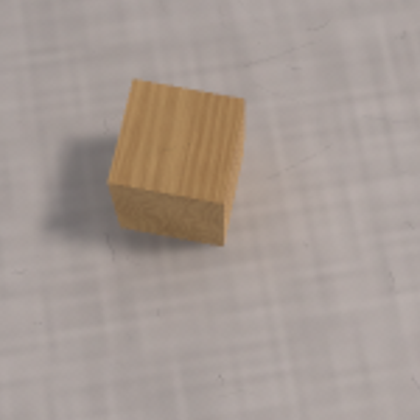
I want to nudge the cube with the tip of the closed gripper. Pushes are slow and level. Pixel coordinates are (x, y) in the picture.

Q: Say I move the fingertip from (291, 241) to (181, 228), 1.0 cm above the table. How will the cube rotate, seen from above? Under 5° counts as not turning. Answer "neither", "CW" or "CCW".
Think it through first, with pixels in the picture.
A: In the picture, it goes mostly left.
The center of mass is at (180, 166). Projected to the push's height, it's at (181, 177).
The push's line passes below the center of mass.
Pushing left, below the center of mass, turns it clockwise.
Answer: CW
